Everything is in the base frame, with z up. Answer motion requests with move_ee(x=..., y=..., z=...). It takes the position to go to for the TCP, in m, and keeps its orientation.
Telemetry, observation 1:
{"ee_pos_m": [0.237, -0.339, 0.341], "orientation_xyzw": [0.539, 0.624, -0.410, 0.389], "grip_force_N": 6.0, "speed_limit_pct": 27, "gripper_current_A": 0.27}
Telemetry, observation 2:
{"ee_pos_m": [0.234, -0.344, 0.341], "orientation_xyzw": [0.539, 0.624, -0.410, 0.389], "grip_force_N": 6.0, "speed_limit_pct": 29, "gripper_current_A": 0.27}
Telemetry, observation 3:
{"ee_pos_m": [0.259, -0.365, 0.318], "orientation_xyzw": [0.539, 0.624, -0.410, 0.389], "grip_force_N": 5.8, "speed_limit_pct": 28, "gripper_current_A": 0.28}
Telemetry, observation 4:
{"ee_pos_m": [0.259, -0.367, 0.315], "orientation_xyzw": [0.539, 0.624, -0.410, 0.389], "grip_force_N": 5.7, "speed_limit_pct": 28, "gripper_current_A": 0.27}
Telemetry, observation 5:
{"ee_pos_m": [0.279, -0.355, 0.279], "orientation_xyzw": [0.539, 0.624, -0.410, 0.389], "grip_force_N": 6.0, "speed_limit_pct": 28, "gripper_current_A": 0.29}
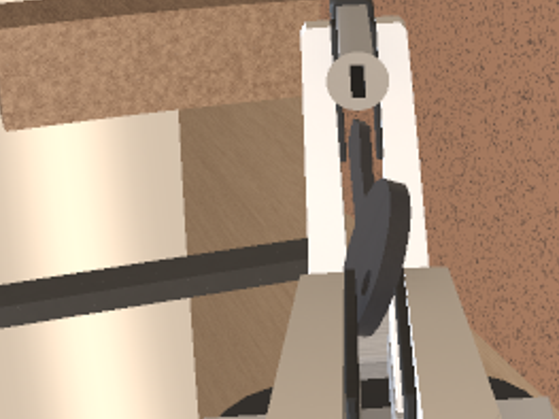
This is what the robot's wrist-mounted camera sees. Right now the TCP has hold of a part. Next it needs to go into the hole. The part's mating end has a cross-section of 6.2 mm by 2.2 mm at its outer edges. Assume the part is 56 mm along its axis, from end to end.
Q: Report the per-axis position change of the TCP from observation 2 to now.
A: [0.045, -0.011, -0.062]

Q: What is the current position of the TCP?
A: [0.279, -0.355, 0.279]

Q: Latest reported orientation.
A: [0.539, 0.624, -0.410, 0.389]
